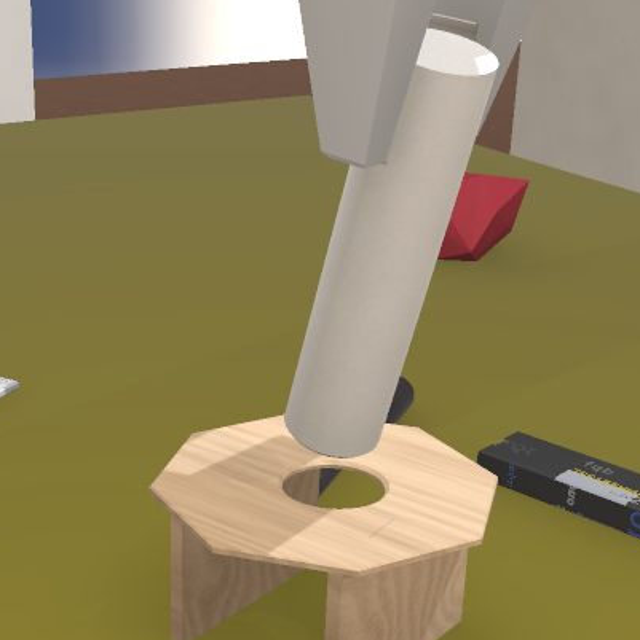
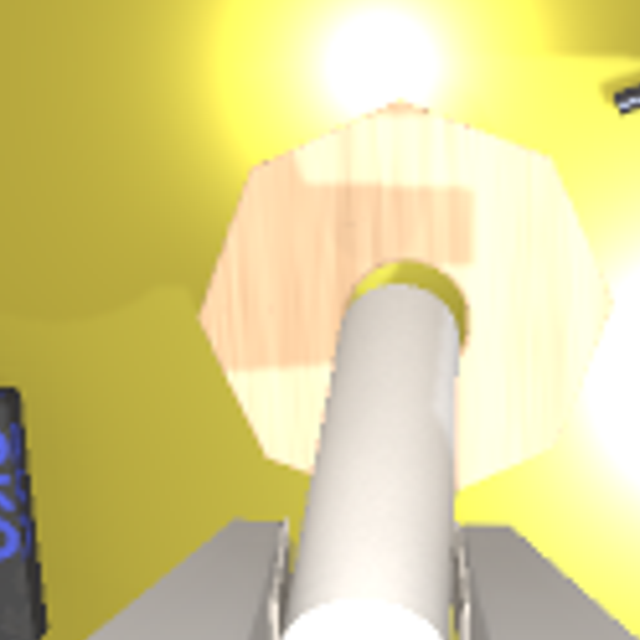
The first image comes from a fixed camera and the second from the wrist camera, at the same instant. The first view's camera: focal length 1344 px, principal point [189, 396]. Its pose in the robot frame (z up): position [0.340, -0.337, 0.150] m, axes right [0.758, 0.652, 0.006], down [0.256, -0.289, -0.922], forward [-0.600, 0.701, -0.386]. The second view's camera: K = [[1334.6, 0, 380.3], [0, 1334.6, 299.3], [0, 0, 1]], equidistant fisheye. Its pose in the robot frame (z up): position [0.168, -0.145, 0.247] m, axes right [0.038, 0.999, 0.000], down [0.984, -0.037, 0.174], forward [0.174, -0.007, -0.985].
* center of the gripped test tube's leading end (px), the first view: [330, 430]
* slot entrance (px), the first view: [333, 483]
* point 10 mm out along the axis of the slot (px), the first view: [336, 436]
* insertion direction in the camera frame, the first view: [-0.01, 0.92, 0.39]
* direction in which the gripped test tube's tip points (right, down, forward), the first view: [-0.16, 0.80, 0.58]
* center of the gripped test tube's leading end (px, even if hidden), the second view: [399, 335]
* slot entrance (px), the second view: [407, 322]
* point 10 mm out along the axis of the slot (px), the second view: [408, 334]
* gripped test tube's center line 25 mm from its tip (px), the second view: [390, 419]
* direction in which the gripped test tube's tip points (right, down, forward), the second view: [0.06, -0.44, 0.90]
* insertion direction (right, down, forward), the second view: [0.00, -0.17, 0.98]
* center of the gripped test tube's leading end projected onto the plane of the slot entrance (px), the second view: [398, 321]
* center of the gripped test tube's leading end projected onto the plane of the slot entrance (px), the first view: [328, 485]
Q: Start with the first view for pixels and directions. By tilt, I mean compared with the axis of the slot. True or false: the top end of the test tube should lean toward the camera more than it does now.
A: False
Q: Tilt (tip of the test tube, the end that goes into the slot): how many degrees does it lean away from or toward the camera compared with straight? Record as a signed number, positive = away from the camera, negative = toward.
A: 12°
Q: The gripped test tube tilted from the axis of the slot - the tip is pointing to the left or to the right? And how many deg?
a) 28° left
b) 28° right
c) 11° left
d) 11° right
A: c
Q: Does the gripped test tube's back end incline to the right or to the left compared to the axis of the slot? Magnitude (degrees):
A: right, 11°
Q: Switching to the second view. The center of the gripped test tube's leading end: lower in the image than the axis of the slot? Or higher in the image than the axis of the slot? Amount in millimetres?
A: higher, 0.2 mm
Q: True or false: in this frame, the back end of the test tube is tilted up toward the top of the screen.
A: False
